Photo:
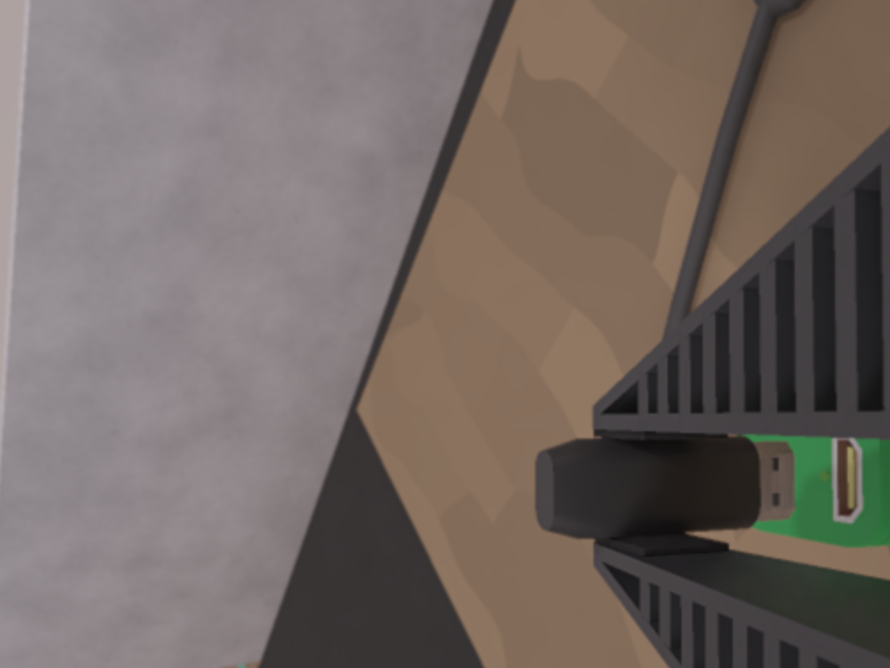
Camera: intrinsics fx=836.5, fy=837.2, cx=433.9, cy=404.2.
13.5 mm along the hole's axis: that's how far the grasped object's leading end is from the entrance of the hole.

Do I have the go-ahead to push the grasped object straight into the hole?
Yes. It's lined up and straight, so slide it straight in.
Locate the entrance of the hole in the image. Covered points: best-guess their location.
(847, 477)
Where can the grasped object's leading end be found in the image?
(786, 480)
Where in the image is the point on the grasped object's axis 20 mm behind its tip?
(690, 484)
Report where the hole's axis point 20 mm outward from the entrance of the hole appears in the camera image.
(756, 481)
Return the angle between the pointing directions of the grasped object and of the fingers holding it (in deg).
90.1
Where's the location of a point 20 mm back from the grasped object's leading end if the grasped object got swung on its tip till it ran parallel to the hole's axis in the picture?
(690, 483)
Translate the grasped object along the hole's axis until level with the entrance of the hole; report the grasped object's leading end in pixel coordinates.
(847, 477)
